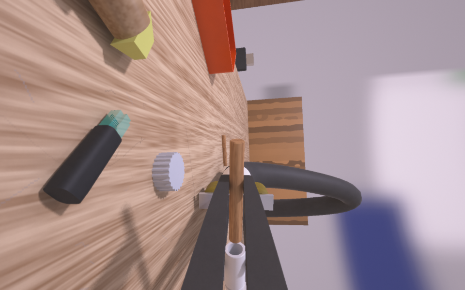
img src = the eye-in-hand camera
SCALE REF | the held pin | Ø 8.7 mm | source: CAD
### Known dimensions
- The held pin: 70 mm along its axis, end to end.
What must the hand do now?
It's lined up and straight, so push it straight in.
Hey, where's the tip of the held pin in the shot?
(235, 239)
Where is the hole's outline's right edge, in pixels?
(242, 249)
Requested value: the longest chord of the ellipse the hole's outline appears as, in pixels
15
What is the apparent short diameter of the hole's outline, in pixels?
12
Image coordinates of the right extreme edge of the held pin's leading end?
(240, 239)
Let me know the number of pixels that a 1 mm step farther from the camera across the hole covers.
1.1
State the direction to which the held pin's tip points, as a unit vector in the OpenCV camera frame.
[-0.01, 0.95, 0.31]
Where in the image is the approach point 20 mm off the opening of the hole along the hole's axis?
(235, 225)
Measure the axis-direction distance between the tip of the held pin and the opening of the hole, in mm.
8
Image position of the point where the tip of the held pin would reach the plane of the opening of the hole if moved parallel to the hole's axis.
(235, 248)
